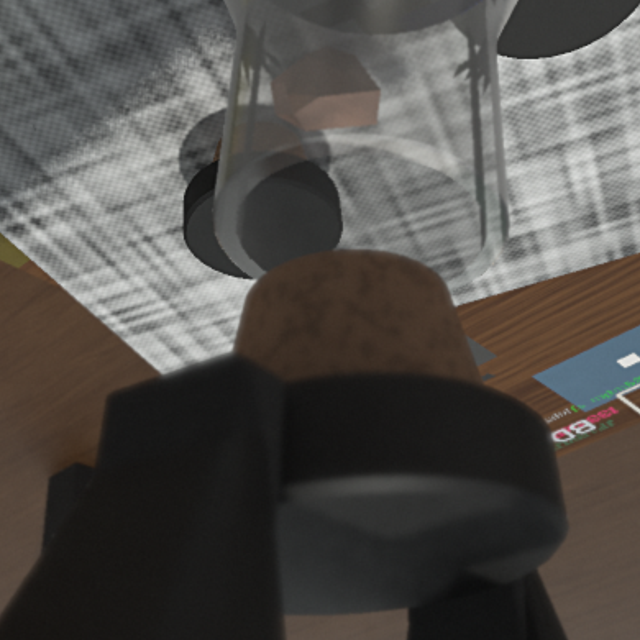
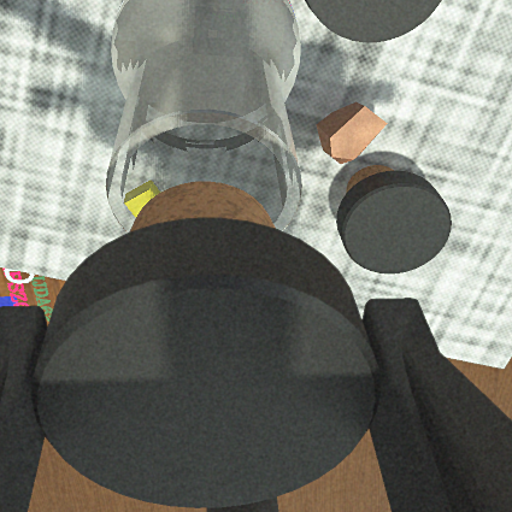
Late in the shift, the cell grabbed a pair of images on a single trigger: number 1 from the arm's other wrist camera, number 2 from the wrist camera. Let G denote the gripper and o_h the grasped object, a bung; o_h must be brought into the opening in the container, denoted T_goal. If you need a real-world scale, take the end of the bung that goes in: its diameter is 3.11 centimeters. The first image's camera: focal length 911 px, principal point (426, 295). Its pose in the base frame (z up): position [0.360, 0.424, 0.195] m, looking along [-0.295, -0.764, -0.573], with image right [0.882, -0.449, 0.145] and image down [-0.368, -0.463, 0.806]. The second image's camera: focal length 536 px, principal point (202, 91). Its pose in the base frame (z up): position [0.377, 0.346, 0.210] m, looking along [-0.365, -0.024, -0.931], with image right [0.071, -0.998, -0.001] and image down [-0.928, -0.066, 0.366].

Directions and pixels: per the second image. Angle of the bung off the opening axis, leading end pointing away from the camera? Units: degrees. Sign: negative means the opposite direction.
+4
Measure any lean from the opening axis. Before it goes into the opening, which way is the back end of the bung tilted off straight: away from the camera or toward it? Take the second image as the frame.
The back end is tilted 4° toward the camera.
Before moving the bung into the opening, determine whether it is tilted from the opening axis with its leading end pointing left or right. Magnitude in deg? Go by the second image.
Left, 2 deg
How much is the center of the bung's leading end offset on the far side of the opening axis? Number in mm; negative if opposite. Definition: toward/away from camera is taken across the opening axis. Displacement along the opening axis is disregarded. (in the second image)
+2
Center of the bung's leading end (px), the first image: (348, 309)
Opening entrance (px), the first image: (362, 235)
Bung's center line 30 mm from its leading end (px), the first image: (361, 551)
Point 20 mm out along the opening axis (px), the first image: (358, 375)
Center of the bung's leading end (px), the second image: (202, 240)
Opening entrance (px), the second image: (203, 193)
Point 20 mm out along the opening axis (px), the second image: (202, 276)
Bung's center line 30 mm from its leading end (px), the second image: (206, 402)
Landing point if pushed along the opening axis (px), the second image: (203, 200)
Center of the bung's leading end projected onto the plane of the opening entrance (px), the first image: (350, 239)
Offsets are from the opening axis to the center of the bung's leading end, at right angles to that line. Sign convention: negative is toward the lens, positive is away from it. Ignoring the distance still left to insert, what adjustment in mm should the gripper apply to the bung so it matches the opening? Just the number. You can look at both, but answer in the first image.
-1
